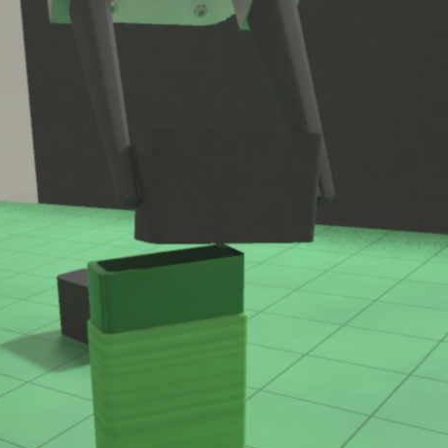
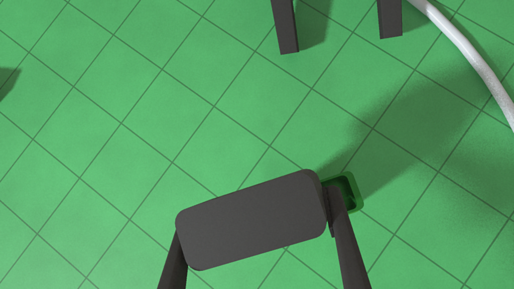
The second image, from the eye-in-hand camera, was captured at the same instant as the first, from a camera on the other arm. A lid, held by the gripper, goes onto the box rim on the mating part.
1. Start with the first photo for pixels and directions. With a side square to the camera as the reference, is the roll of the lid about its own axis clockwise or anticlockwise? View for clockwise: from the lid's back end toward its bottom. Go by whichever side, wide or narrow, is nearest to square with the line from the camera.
Anticlockwise

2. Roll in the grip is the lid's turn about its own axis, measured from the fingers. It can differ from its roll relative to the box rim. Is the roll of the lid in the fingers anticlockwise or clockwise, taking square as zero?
Anticlockwise

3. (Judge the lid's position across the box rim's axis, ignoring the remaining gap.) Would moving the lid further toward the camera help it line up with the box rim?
Yes

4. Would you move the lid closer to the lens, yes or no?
Yes

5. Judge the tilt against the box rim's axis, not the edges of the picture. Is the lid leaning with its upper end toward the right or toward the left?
Its upper end is leaning toward the right.

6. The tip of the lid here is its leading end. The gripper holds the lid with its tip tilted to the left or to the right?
The tip is tilted to the left.

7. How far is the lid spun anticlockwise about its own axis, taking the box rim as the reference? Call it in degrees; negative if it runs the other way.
-1

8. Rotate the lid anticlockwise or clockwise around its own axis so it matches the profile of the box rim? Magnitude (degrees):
1° anticlockwise

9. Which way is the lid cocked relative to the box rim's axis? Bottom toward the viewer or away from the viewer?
Toward

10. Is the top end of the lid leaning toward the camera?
No

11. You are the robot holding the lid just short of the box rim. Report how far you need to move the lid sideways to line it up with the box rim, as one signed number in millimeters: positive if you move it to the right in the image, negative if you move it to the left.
-15.9 mm
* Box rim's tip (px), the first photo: x=165, y=258
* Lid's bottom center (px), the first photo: x=222, y=240
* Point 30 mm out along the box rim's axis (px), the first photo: x=162, y=148
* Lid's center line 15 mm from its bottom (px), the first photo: x=225, y=185
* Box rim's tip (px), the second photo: x=306, y=205
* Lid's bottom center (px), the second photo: x=264, y=210
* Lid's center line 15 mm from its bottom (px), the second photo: x=256, y=216
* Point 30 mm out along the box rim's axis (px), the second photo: x=305, y=204
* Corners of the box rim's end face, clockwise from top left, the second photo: x=249, y=204, x=351, y=169, x=365, y=207, x=261, y=242
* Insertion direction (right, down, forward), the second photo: [0.13, 0.16, 0.98]
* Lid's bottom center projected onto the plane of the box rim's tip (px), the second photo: x=265, y=210
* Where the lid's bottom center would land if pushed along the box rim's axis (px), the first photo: x=222, y=253

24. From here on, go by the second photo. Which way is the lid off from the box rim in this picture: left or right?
left
